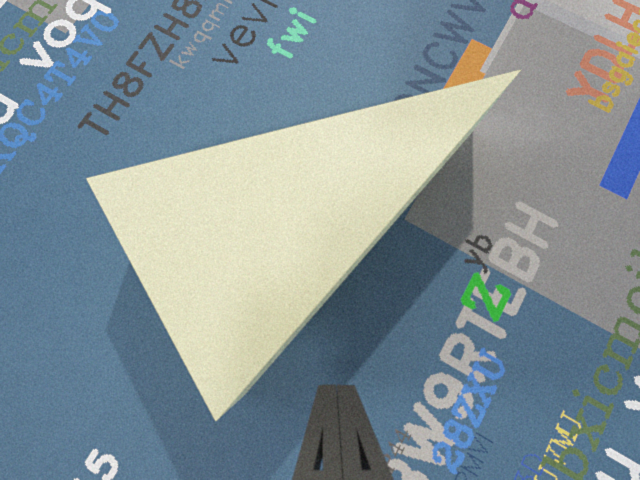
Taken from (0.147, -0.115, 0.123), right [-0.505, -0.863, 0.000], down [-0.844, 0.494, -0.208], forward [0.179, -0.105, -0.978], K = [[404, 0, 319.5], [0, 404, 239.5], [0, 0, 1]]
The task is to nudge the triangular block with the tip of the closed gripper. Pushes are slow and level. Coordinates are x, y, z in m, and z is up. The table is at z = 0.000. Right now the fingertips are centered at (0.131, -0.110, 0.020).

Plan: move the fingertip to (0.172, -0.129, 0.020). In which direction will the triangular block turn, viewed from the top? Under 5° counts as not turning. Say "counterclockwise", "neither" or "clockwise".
counterclockwise

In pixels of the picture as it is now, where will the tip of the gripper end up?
(317, 212)

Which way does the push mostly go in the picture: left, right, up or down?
up

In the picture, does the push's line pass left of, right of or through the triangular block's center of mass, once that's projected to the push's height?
Right of it

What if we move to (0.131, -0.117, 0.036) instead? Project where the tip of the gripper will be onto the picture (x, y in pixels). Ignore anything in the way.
(369, 390)

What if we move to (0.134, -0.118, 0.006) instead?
(352, 360)
